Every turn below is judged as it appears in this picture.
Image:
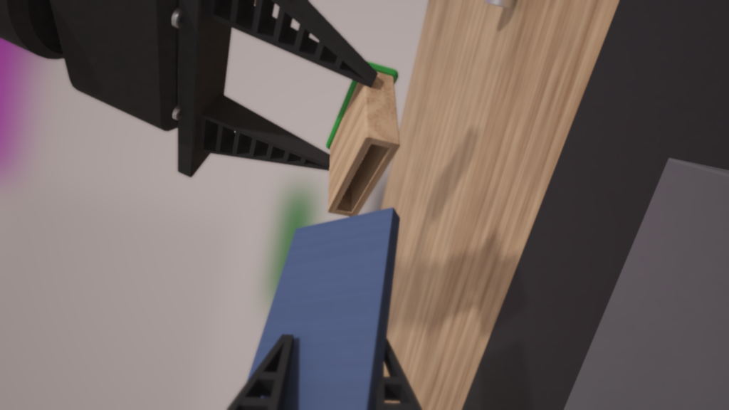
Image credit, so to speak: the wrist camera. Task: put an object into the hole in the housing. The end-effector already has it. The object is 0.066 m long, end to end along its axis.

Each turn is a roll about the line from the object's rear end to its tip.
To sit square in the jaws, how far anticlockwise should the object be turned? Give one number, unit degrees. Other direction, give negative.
-27.5
